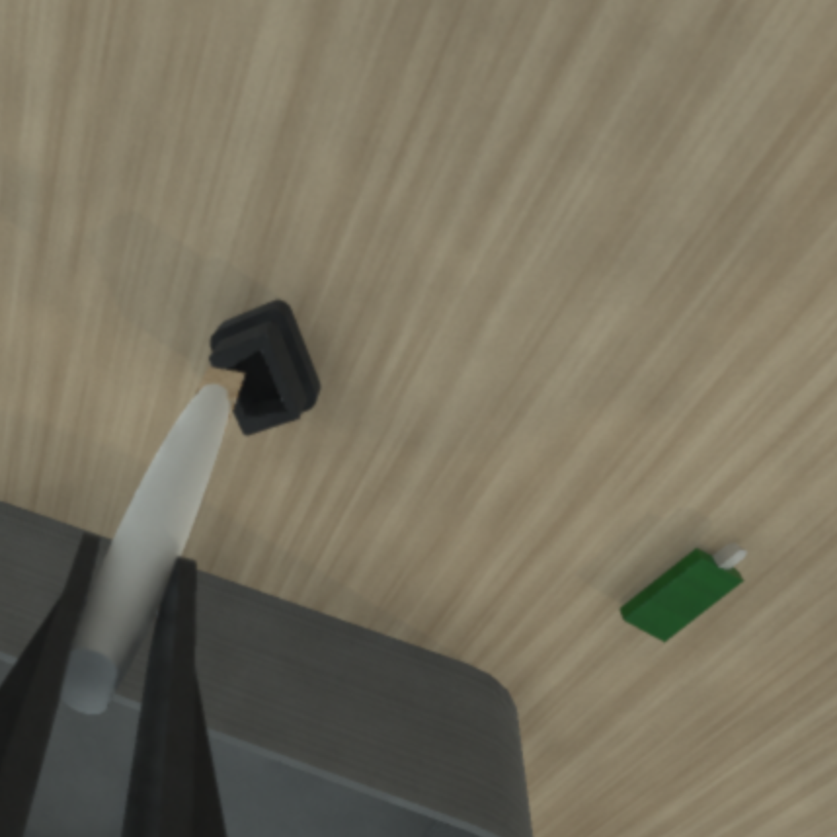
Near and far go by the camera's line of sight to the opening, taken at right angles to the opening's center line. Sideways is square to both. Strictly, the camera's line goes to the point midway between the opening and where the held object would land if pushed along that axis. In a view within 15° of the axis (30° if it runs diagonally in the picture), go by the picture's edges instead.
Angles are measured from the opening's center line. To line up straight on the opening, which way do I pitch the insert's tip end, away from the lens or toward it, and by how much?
Away from the lens, 2.5°
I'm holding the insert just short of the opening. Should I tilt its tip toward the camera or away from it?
Away from the camera.
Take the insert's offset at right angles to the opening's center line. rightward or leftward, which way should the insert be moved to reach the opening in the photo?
rightward
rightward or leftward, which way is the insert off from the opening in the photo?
leftward
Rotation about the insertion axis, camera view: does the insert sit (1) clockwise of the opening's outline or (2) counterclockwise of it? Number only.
1
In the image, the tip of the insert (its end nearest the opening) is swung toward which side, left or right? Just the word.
left
